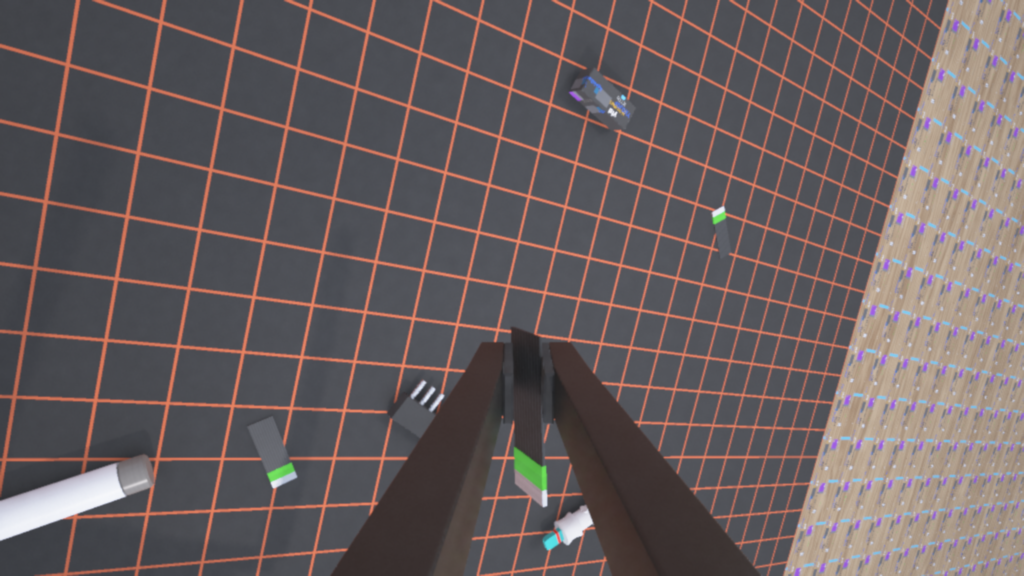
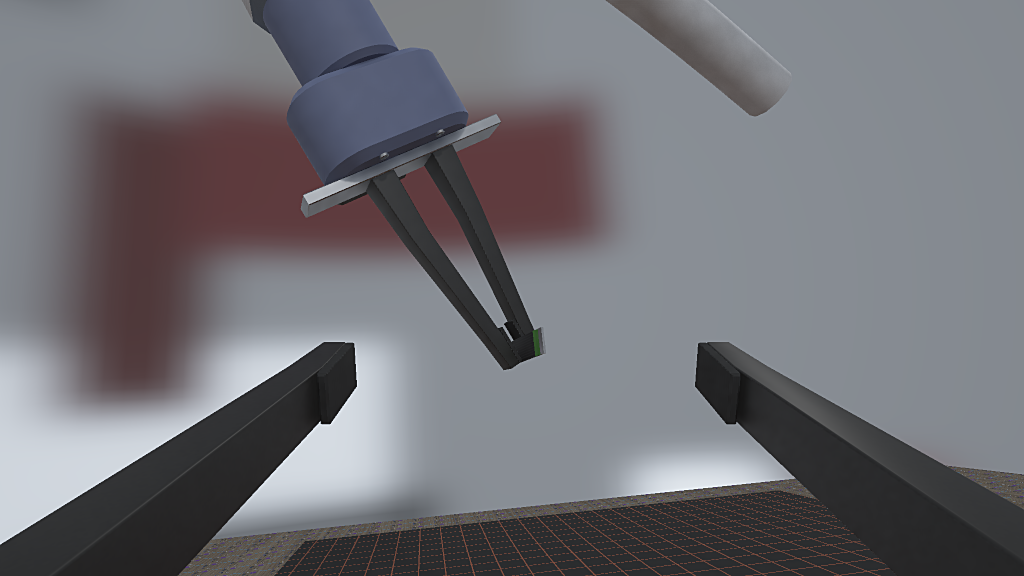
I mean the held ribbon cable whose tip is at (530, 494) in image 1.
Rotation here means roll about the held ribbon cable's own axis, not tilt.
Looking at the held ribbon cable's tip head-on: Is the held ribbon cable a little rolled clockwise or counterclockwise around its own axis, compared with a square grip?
Clockwise

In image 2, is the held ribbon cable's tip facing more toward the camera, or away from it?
Toward
